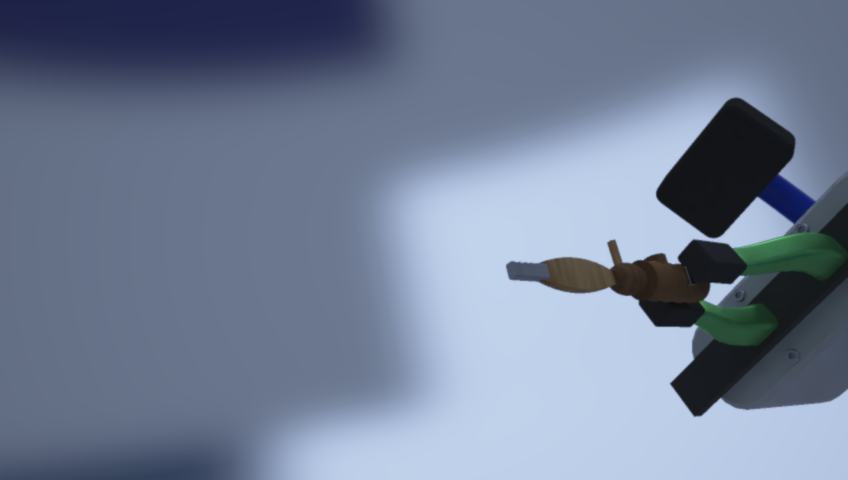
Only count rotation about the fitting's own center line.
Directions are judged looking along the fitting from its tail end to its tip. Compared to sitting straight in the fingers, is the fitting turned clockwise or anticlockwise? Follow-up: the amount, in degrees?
Anticlockwise, 22°
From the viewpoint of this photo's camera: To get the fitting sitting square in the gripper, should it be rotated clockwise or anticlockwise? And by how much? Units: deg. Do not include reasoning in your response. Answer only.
Anticlockwise, 22°
